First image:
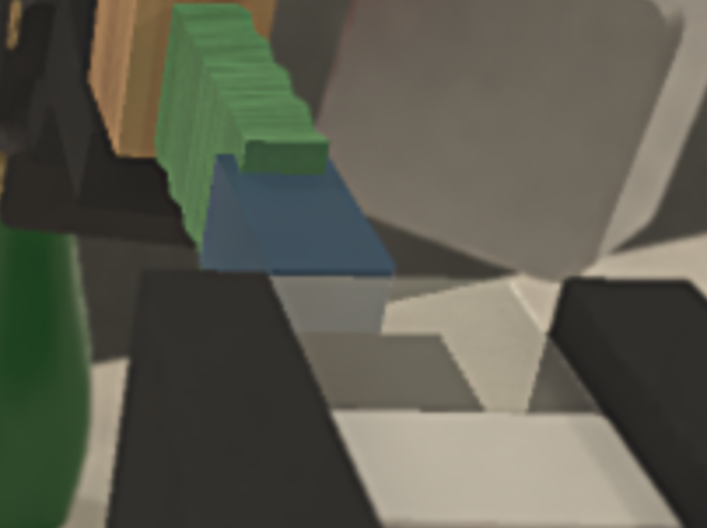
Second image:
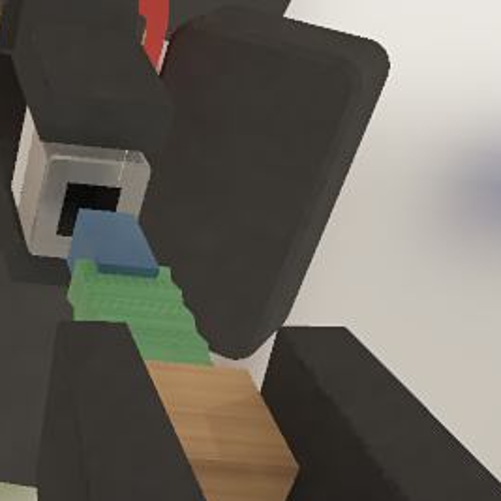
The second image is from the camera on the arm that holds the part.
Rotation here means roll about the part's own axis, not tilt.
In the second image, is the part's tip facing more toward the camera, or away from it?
Away
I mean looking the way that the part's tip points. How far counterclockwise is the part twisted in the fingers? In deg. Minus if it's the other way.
-4
